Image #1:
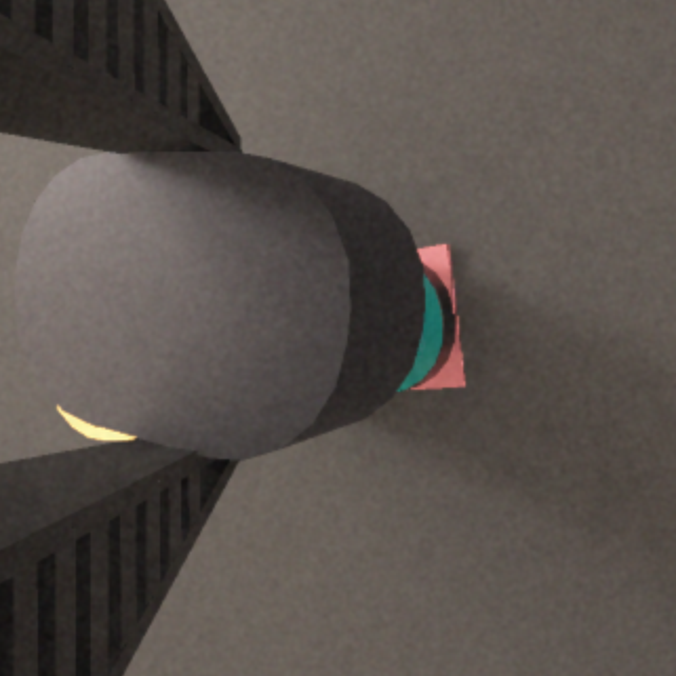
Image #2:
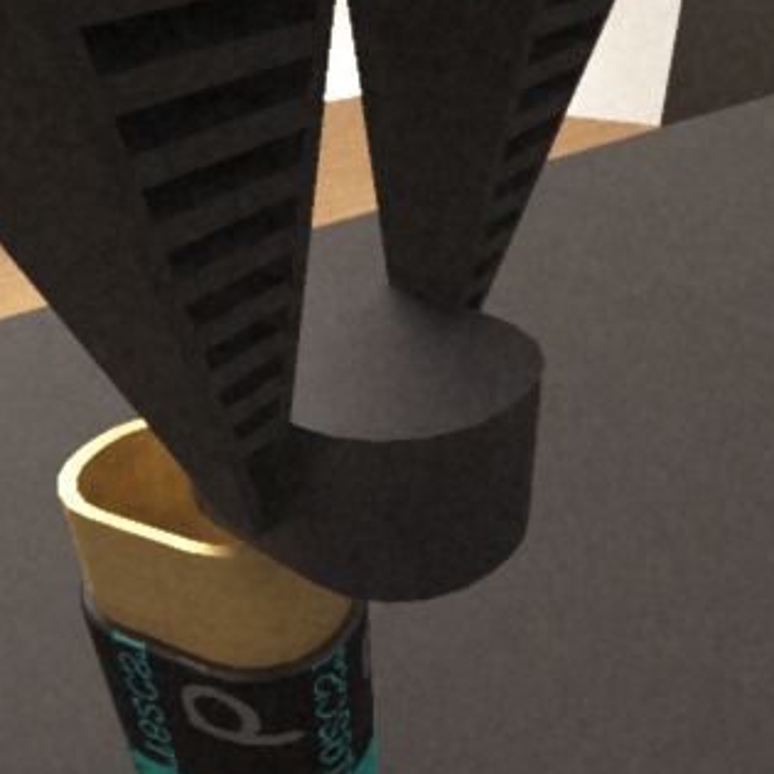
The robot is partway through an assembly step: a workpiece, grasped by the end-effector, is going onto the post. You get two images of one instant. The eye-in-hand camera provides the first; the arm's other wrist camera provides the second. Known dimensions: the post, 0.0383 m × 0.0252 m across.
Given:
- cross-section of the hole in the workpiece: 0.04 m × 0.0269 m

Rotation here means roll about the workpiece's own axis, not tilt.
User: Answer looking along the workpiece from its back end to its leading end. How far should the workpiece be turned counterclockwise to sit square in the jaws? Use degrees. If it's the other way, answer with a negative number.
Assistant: 6
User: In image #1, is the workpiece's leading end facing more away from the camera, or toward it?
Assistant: Away
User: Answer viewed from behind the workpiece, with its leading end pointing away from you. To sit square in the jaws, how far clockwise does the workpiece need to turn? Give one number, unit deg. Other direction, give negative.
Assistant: -6
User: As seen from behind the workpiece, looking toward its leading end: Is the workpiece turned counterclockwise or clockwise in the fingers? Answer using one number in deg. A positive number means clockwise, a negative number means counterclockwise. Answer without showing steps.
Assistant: 6
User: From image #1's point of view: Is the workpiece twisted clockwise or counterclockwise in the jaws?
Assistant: Clockwise
